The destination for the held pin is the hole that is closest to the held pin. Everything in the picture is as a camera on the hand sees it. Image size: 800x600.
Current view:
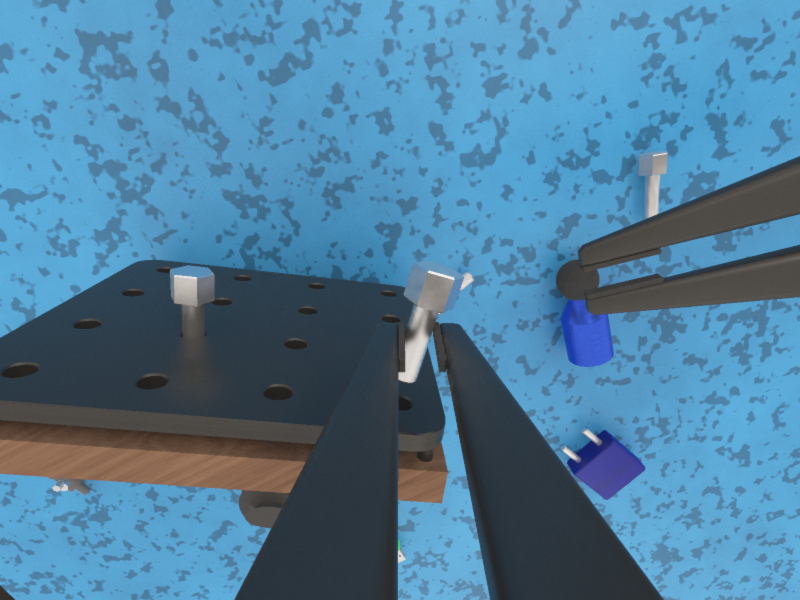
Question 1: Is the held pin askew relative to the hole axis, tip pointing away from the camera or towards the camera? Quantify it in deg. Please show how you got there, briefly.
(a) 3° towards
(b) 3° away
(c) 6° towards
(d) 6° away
If it were straight, the held pin would be seen about 62° from end-on
It's seen about 65° from end-on
Its rear end leans 65 - 62 = 3° away from the camera, so its tip points towards the camera
=> a

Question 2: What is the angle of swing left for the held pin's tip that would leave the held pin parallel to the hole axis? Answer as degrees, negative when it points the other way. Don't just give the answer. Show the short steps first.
Tip at (403, 378)
30 mm back along its center line: (432, 291)
If it were straight, that would be at (417, 289)
The difference has a component of 15.3 px right
At about 3.37 px/mm, that's 15.3 / 3.37 = 4.5 mm
Its rear end leans asin(4.5 / 30) = 9° that way, so its tip points left
=> -9

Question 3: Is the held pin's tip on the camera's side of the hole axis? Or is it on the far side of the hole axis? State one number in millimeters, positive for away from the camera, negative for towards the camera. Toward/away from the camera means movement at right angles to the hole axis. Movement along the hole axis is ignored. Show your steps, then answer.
Tip at (403, 378), hole at (398, 402)
Gap along the axis ≈ 9.8 mm
Pushed straight in, it lands at (399, 404)
Its miss has a component of 2.4 px towards the camera
Scale that way ≈ 1.62 px/mm
Offset = 2.4 / 1.62 = 1.5 mm
=> -1.5
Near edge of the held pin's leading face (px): (403, 382)
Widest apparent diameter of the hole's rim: 27 px
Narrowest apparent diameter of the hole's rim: 14 px
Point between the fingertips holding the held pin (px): (418, 328)
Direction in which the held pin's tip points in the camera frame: [-0.28, 0.91, 0.31]
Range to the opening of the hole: 15.9 cm
